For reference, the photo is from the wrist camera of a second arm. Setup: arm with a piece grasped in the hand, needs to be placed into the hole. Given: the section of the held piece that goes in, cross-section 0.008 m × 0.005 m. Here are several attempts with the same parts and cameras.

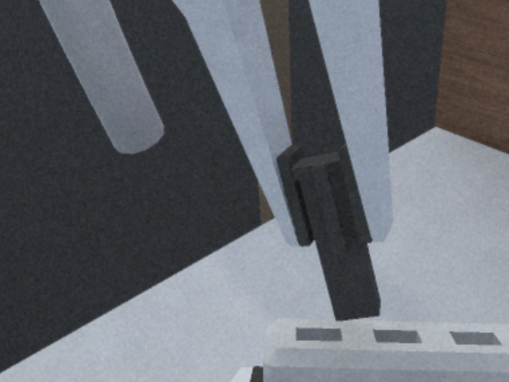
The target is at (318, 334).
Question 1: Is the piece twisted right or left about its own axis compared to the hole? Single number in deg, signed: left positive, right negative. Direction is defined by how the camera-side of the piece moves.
10.5
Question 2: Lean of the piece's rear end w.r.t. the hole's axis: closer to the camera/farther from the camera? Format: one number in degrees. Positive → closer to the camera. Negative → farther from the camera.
7.9
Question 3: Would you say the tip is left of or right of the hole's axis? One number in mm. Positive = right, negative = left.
7.1
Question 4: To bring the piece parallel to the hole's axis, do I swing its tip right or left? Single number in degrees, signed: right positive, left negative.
-15.0
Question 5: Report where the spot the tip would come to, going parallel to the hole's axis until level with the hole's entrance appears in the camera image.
(357, 335)

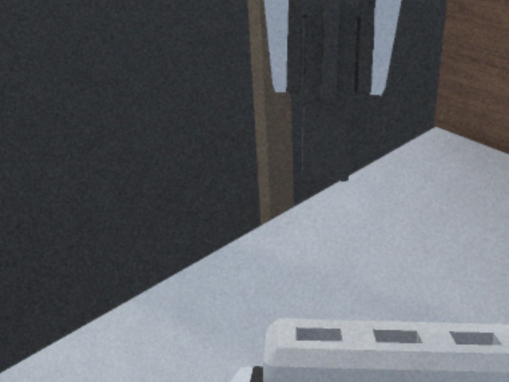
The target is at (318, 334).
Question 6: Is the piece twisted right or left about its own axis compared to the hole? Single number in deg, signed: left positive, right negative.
0.0
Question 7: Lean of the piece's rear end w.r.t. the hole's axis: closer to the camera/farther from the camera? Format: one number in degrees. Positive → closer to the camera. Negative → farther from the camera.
0.0
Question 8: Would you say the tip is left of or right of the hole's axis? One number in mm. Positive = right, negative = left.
0.0
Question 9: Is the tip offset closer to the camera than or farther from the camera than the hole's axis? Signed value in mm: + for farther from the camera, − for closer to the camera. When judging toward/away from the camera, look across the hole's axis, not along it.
0.0
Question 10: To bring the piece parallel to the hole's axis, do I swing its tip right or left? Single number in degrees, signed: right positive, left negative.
0.0
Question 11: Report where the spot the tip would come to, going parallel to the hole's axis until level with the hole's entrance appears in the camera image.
(318, 334)

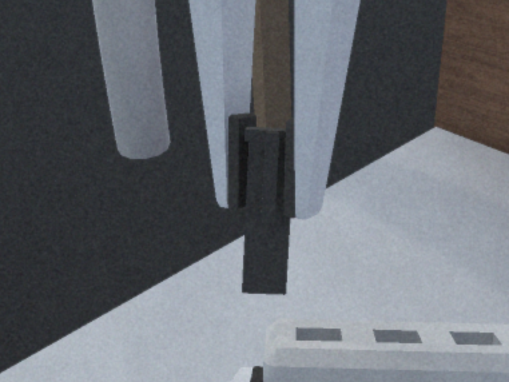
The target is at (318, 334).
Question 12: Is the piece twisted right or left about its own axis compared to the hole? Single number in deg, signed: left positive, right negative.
-2.5
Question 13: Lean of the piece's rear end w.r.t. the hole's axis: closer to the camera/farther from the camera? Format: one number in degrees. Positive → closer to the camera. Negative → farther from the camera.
-1.5
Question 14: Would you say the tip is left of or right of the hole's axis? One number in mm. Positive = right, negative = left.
-10.3
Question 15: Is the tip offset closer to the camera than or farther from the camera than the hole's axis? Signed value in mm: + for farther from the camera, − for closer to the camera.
2.0
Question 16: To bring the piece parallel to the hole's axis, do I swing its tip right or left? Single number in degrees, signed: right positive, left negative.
1.6
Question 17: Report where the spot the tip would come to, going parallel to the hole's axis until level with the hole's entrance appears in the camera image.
(263, 328)
